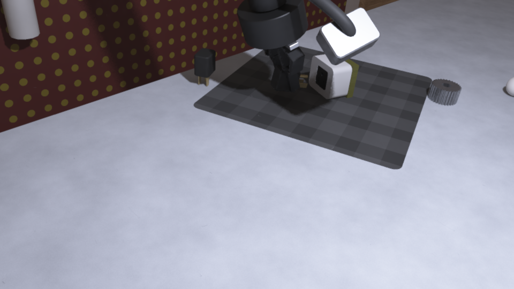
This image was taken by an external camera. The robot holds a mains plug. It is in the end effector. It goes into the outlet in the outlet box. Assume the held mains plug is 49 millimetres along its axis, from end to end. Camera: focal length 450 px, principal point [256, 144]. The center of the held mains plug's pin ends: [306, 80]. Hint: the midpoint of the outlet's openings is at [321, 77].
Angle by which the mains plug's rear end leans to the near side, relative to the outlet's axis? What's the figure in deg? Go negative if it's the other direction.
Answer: -2
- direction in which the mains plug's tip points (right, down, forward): [0.92, 0.02, 0.40]
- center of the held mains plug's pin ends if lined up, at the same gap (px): [306, 80]
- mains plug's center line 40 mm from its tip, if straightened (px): [281, 84]
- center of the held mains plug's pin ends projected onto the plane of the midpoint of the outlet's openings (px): [320, 77]
